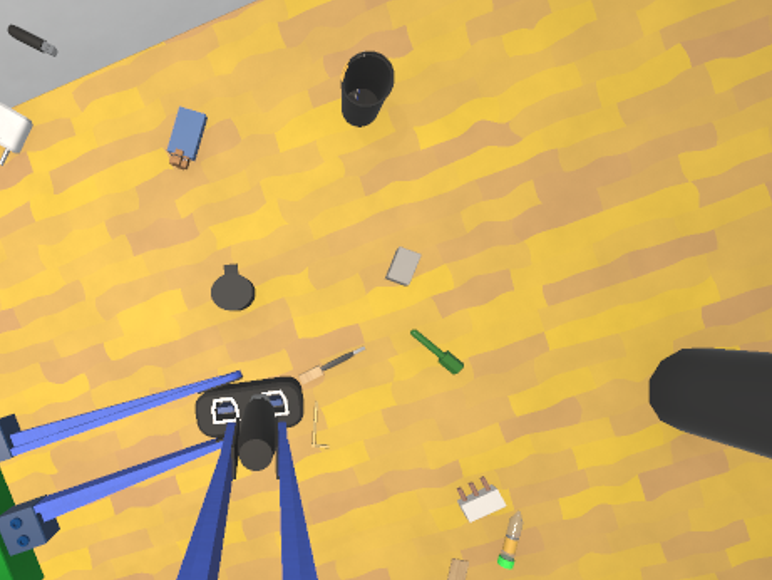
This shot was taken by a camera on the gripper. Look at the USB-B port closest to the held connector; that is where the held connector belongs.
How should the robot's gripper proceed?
Tilt the held connector's rear end 4° left and 6° up in the image, pivoting on its tip. Shift the held connector 5 mm right. Then guide it straight in.
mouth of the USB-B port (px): (273, 403)
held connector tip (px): (260, 403)
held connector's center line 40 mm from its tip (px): (256, 442)
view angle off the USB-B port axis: 12°
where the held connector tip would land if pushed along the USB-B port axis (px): (260, 402)
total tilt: 7°
